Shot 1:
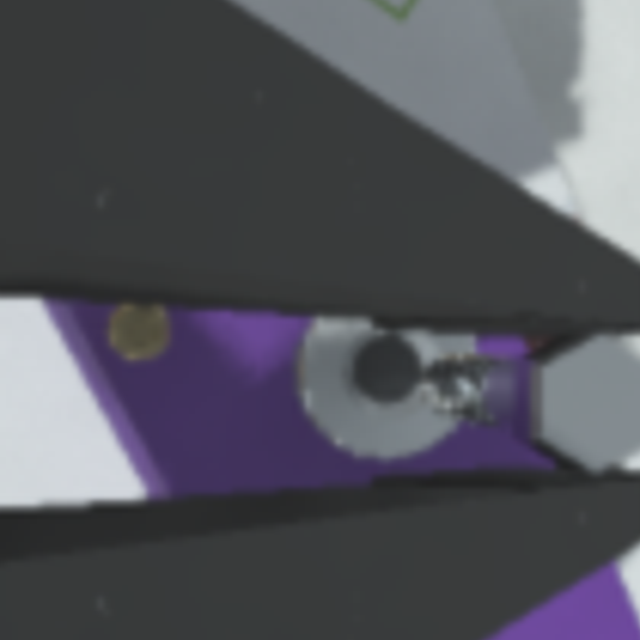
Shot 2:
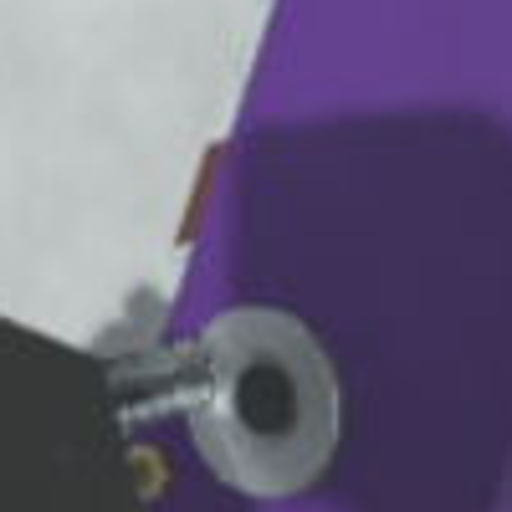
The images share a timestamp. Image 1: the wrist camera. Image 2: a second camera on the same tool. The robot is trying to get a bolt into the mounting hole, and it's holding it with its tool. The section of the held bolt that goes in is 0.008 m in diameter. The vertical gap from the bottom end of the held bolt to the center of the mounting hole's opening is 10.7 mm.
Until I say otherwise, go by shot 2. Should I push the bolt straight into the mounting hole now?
Not yet. Swing the bolt's rear end 6° toward the top of the picture, pivoting on its leading end. Shift the bolt 3.6 mm toward the bottom of the picture and 1.7 mm to the near side. Then guide it straight in.
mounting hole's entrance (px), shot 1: (392, 370)
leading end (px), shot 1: (451, 385)
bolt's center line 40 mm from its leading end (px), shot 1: (567, 399)
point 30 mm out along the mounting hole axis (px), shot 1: (479, 401)
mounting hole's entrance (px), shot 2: (255, 399)
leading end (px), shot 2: (192, 373)
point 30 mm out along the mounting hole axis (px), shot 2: (104, 413)
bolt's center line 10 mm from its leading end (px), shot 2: (140, 386)
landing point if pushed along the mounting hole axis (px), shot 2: (241, 370)
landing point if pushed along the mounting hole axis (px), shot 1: (422, 375)
